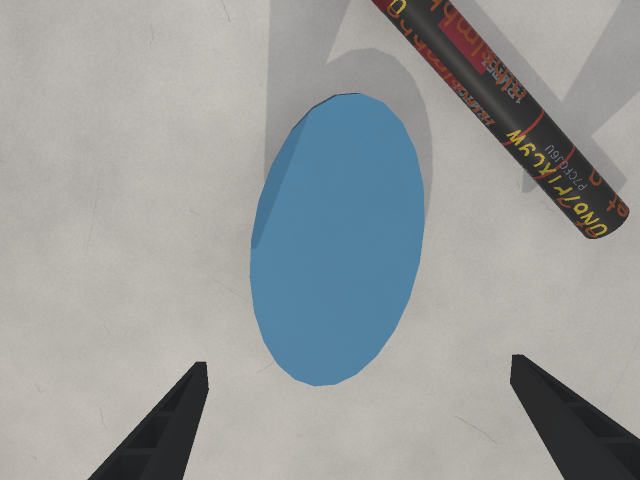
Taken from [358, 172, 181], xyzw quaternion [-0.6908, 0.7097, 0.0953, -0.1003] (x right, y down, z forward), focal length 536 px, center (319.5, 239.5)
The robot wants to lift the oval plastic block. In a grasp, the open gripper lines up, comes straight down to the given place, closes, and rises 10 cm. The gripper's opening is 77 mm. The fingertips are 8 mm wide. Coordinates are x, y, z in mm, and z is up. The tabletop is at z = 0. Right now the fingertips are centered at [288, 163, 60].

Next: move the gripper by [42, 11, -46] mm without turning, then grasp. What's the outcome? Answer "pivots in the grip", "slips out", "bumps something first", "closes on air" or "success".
success
